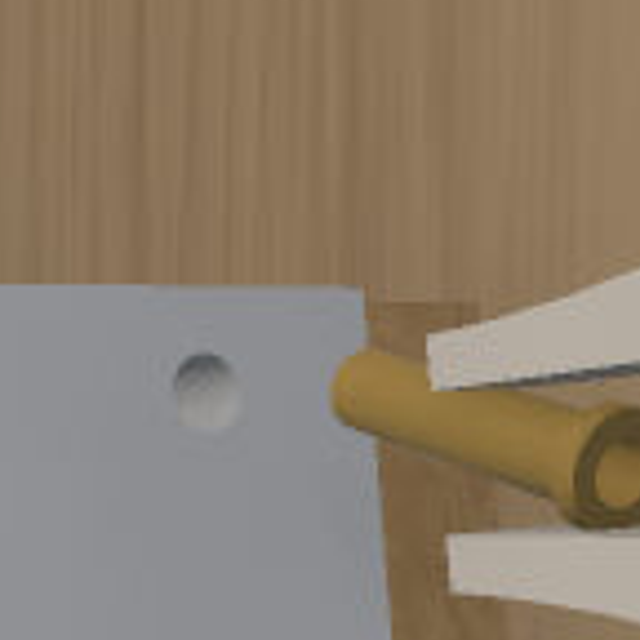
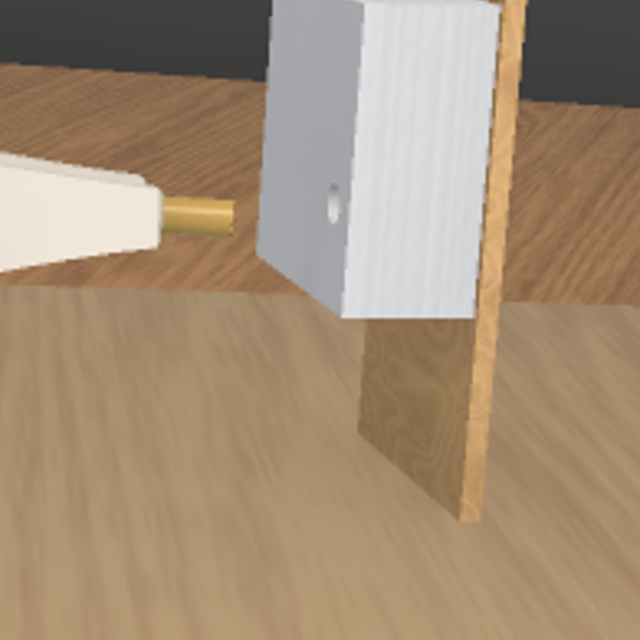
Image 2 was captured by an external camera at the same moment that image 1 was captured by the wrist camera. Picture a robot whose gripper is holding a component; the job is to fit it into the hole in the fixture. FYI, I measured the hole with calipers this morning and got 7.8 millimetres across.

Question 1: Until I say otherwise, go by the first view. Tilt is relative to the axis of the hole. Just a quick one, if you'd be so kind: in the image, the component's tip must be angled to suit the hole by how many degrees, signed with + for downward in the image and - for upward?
+17°

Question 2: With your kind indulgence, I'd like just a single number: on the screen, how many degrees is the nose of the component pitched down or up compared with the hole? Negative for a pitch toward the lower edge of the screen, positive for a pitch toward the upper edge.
+17°

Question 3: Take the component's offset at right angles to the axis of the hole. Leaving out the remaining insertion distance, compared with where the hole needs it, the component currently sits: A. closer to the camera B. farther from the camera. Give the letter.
B

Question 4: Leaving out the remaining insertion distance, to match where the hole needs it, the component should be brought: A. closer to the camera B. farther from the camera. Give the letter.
A
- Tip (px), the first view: [364, 389]
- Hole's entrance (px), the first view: [206, 393]
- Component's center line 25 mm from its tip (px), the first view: [582, 460]
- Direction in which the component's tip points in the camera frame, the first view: [-0.41, -0.17, 0.90]
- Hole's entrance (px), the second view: [333, 203]
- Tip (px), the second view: [233, 219]
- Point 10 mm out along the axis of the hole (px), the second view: [282, 203]
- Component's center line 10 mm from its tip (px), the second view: [180, 216]
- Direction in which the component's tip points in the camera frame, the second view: [0.98, 0.08, -0.17]
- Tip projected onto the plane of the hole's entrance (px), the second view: [330, 220]
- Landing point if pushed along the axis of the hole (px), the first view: [237, 406]

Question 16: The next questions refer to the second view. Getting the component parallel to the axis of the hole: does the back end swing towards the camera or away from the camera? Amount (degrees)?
Towards, 17°
